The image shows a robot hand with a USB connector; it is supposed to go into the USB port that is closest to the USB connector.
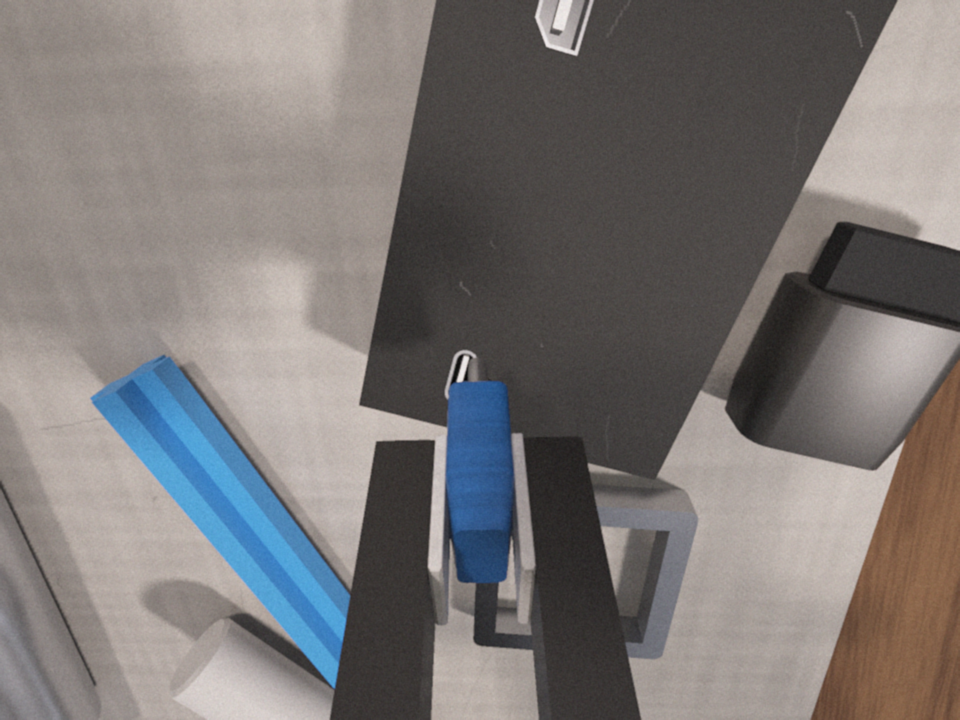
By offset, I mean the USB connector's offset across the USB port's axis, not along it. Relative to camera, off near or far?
Near
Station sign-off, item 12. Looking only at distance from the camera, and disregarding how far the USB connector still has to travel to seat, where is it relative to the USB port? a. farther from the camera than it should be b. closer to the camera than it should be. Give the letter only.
b
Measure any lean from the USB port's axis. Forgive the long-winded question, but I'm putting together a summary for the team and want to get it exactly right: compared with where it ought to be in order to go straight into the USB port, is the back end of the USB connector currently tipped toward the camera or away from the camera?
Away
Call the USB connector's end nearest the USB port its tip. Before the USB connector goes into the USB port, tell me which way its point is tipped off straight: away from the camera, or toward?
Toward
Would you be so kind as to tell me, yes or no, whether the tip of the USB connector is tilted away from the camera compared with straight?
No
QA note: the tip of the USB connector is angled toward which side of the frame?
Left
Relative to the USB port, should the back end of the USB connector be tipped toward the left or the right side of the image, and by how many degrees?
Toward the left side, 6 degrees
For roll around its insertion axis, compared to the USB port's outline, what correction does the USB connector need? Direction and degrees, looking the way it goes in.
Clockwise 15°
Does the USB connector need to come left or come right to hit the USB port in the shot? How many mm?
Left, 2.5 mm
